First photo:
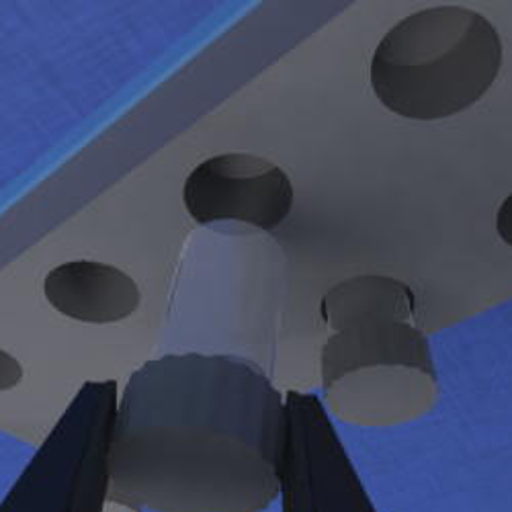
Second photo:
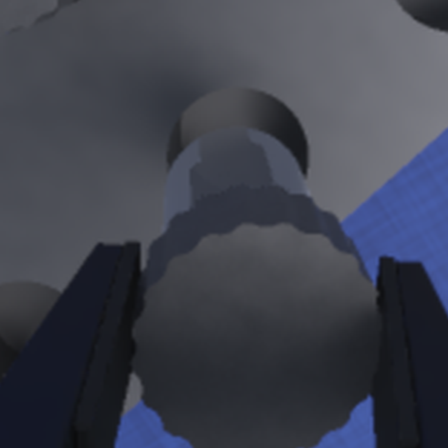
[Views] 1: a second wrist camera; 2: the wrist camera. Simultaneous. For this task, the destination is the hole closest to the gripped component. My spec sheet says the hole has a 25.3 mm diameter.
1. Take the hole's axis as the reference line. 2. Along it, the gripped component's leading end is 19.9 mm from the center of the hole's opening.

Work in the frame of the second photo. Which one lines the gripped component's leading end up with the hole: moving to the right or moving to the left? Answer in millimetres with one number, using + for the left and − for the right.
0.4
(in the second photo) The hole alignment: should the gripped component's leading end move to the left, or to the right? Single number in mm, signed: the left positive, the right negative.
0.4
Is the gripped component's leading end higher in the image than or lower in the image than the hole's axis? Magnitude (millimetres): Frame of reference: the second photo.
0.9 mm lower
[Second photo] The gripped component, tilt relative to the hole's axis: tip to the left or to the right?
Left
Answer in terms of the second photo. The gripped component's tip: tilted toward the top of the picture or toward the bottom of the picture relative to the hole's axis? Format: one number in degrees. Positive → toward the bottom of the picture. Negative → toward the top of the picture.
-3
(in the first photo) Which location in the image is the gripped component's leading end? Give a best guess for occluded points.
(234, 256)
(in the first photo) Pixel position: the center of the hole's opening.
(238, 196)
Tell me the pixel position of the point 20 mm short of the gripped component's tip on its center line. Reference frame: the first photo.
(219, 329)
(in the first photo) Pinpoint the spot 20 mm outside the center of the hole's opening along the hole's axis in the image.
(236, 259)
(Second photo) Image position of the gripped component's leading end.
(234, 192)
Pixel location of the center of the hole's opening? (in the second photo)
(238, 156)
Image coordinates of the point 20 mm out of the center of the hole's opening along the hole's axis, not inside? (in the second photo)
(232, 187)
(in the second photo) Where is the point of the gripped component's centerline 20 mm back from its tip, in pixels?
(242, 240)
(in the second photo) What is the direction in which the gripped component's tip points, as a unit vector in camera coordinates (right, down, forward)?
[-0.15, -0.13, 0.98]
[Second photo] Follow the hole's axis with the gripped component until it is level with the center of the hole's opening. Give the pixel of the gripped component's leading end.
(240, 161)
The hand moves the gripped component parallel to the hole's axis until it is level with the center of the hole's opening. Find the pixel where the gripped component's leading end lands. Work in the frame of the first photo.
(236, 193)
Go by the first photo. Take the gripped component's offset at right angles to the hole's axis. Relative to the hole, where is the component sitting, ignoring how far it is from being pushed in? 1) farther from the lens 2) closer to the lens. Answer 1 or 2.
2
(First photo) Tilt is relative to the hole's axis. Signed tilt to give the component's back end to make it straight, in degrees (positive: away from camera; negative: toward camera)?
+3°
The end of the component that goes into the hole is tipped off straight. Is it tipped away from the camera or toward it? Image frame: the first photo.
away
